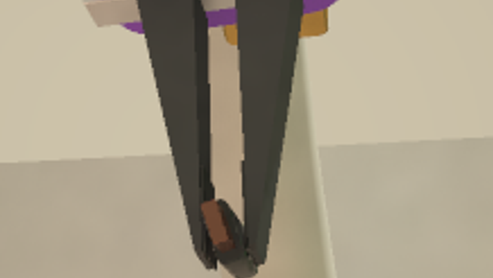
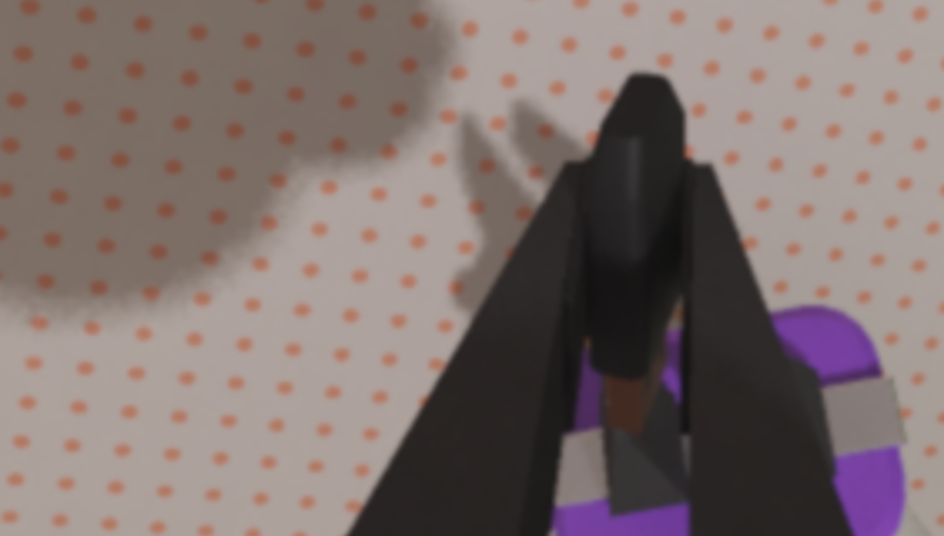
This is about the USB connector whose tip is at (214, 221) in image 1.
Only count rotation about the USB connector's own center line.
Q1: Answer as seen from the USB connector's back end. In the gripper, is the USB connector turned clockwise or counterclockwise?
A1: Clockwise
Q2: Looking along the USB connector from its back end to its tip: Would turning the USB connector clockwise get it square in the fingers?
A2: No
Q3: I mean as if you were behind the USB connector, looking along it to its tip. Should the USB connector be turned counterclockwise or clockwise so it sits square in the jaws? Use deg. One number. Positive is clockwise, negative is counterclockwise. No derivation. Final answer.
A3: -15.3
